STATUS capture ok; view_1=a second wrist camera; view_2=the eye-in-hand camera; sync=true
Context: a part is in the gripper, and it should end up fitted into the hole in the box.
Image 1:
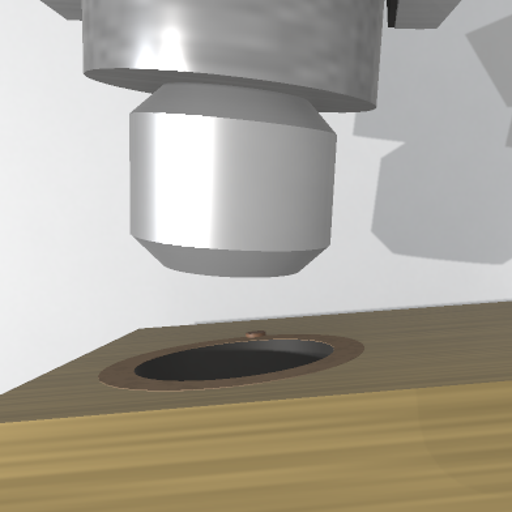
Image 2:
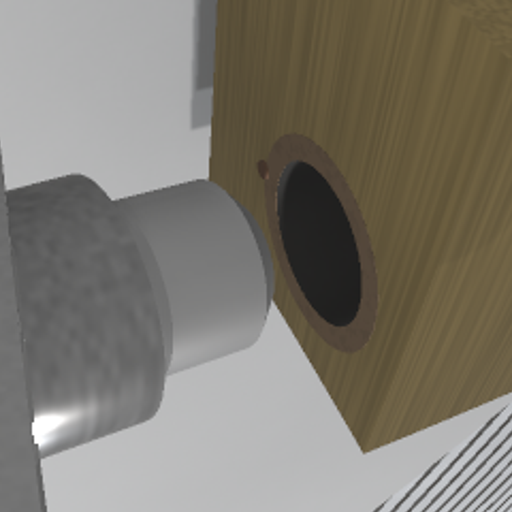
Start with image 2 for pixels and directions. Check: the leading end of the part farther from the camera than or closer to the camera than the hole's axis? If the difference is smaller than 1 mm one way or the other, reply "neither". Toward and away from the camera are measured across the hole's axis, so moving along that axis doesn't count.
neither

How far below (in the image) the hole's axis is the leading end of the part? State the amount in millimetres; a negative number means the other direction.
-0.9

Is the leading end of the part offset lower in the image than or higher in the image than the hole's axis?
higher

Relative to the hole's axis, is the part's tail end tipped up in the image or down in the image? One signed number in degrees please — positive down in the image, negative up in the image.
-1

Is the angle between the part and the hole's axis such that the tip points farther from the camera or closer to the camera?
farther
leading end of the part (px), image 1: (233, 266)
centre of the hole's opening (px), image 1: (237, 357)
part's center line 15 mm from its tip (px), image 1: (238, 81)
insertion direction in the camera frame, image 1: [0.06, 0.99, 0.14]
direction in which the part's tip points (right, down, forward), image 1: [-0.09, 0.97, 0.21]
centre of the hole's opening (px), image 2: (316, 244)
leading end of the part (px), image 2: (239, 258)
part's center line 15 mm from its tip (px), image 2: (92, 302)
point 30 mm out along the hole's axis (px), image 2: (13, 341)
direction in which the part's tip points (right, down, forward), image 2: [0.89, -0.30, 0.34]
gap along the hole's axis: 7.8 mm
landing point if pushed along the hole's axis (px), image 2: (312, 236)
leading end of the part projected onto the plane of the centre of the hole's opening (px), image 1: (242, 355)

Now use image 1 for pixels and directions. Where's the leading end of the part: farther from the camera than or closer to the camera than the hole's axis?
farther

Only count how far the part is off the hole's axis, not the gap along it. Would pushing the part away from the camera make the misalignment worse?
Yes
